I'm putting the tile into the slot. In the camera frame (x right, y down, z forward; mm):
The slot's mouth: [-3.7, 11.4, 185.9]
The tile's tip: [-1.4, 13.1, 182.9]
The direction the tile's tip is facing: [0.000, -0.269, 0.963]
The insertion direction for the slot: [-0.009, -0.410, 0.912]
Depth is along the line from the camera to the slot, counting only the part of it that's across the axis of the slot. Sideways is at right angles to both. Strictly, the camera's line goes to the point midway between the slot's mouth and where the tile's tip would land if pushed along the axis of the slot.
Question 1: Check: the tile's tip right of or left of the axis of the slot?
right
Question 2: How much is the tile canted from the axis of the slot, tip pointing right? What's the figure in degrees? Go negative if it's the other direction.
+1
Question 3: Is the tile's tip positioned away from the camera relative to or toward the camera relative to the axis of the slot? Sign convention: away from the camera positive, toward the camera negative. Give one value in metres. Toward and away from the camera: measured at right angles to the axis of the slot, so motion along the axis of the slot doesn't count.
+0.0003
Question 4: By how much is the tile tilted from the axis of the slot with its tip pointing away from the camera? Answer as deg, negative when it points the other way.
+9
